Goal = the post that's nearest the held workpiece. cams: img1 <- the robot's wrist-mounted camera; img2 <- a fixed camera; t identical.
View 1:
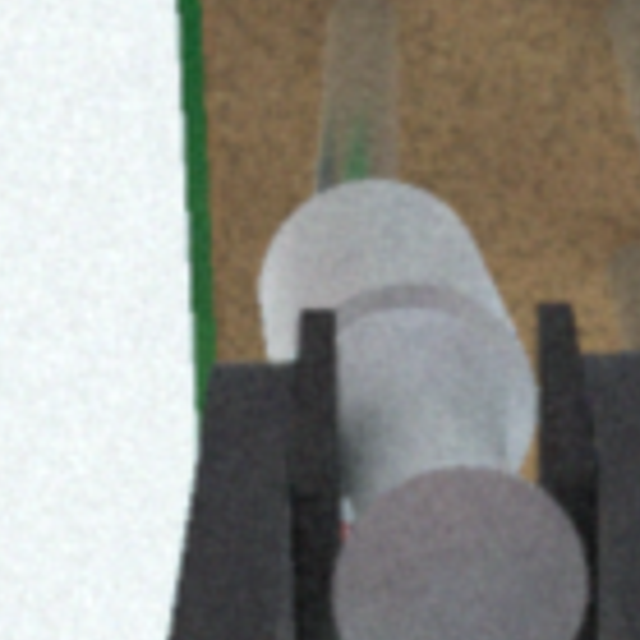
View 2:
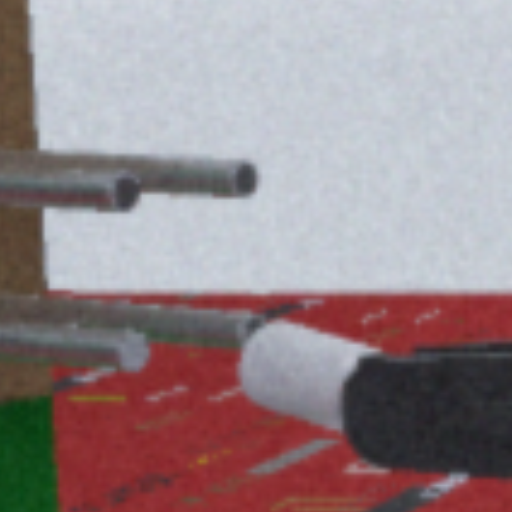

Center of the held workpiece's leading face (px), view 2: (273, 363)
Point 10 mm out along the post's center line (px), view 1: (349, 391)
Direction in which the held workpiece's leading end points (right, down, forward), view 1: [-0.12, -0.13, 0.98]
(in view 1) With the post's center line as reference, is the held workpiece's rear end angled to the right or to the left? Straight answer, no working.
Right
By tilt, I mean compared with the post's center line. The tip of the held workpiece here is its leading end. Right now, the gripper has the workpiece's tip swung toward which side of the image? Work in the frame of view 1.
Left
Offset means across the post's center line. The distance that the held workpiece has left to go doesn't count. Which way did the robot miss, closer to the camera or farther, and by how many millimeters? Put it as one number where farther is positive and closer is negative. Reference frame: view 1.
-4.4 mm
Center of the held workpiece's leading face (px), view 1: (371, 287)
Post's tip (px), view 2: (254, 332)
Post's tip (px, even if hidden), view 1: (351, 320)
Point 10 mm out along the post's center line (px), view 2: (302, 336)
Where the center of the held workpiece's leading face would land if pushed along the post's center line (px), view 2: (249, 361)
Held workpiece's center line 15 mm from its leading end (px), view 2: (338, 384)
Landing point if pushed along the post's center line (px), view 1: (372, 254)
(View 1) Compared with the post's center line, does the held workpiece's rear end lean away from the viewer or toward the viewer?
Toward
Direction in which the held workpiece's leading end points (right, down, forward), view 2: [-0.79, -0.21, 0.57]
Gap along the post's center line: 5.0 mm
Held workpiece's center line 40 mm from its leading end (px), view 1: (443, 531)
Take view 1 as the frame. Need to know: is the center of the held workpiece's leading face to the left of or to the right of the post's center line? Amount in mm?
Right, 1.2 mm
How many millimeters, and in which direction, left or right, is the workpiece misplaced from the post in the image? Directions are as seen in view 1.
1.2 mm, right
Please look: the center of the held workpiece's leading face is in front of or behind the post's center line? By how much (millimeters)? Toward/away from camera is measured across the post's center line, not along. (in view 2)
In front, 0.5 mm
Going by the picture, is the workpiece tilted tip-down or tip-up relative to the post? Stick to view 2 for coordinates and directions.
tip-up
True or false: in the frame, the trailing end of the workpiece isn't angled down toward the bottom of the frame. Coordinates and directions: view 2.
False
